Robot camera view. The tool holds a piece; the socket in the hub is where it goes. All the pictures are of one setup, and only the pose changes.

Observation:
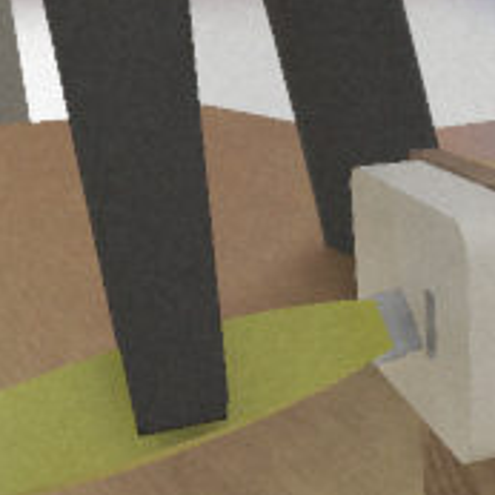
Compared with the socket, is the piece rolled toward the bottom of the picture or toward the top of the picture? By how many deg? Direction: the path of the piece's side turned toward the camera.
up, 32°
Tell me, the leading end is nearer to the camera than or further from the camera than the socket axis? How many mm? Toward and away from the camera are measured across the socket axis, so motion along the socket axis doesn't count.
further, 0.7 mm
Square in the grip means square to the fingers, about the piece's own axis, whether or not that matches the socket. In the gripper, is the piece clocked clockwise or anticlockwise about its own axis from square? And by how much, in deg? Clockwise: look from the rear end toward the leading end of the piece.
anticlockwise, 2°
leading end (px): (409, 319)
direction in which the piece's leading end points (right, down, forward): [0.83, -0.24, 0.51]

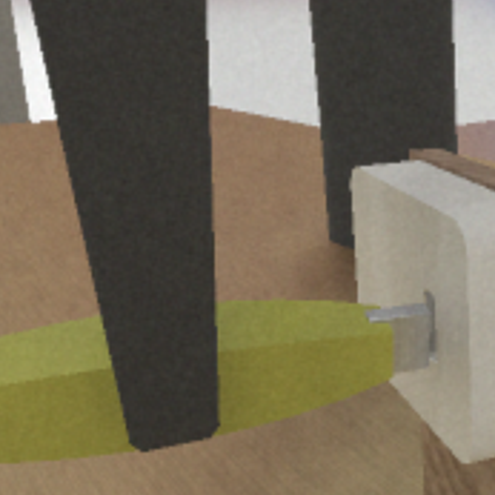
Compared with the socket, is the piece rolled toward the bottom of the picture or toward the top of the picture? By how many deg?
down, 12°
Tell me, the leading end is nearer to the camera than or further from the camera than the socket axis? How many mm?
nearer, 4.4 mm
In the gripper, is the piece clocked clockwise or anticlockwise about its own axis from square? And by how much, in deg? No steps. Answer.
clockwise, 12°
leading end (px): (426, 335)
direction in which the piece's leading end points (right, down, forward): [0.95, -0.12, 0.29]

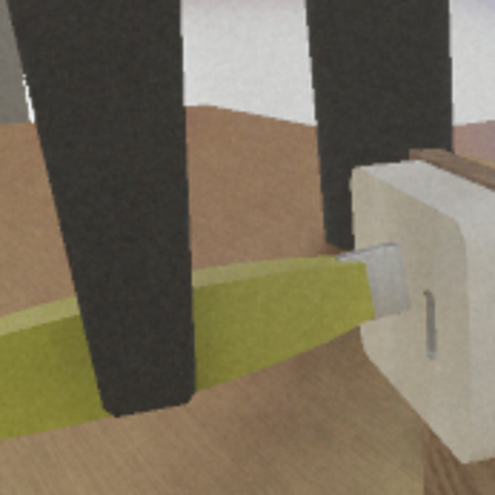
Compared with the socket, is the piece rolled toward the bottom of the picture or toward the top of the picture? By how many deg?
up, 6°
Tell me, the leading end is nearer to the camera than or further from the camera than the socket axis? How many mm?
nearer, 6.8 mm
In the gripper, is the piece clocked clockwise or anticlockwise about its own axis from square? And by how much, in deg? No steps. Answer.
anticlockwise, 6°
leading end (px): (402, 275)
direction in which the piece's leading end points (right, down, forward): [0.92, -0.23, 0.32]

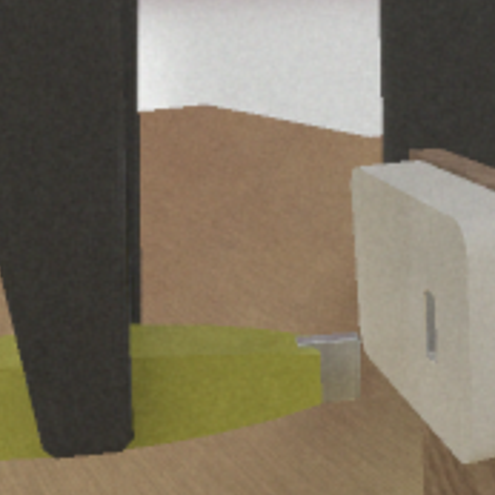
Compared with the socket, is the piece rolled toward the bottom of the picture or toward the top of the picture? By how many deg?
0°
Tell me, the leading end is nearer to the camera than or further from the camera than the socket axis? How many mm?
further, 2.5 mm
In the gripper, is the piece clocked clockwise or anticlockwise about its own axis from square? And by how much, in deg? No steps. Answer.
0°
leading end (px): (358, 365)
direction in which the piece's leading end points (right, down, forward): [0.97, -0.06, 0.23]

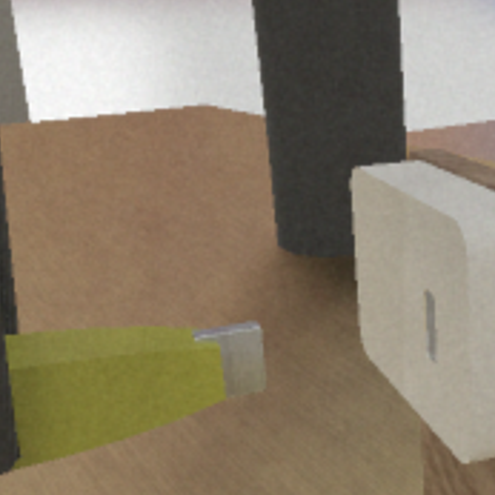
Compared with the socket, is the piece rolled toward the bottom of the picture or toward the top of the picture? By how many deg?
0°
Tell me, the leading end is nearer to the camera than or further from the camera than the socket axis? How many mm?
0.0 mm
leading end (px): (262, 355)
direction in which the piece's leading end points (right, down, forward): [0.93, -0.14, 0.34]

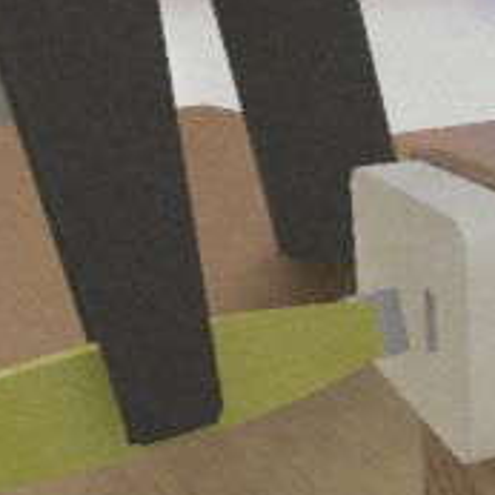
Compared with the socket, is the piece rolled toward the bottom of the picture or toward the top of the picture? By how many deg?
up, 17°
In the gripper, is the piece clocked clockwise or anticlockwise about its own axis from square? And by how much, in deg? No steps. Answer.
0°
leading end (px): (398, 318)
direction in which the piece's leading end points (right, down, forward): [0.79, -0.19, 0.58]

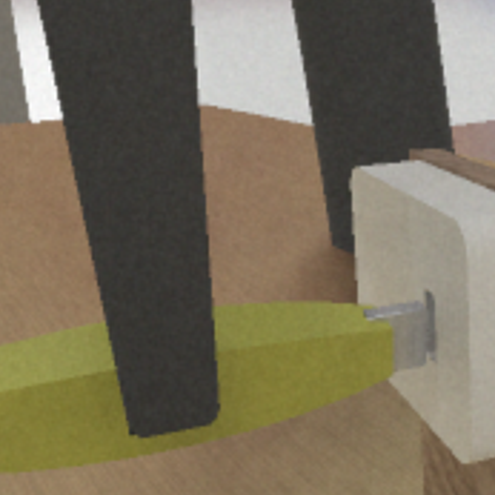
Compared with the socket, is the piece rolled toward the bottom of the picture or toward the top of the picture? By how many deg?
down, 8°
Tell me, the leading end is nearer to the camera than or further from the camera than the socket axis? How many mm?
nearer, 2.6 mm
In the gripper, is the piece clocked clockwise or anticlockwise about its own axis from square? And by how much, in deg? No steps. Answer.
clockwise, 24°
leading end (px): (423, 333)
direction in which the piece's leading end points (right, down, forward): [0.93, -0.14, 0.35]

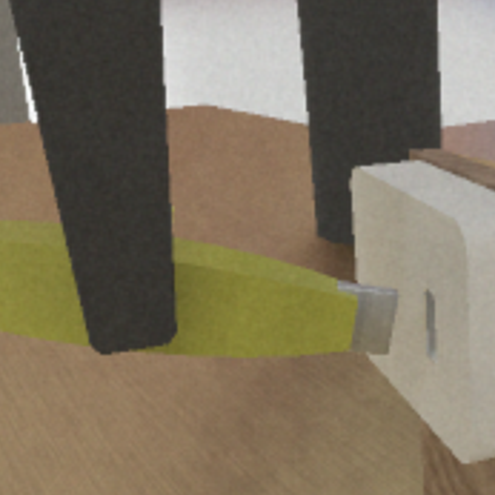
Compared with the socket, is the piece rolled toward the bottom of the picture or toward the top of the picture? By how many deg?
0°
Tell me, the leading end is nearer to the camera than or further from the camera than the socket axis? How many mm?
nearer, 0.6 mm
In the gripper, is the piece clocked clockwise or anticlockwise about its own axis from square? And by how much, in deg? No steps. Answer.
clockwise, 2°
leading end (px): (392, 322)
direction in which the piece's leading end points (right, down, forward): [0.97, 0.14, 0.19]
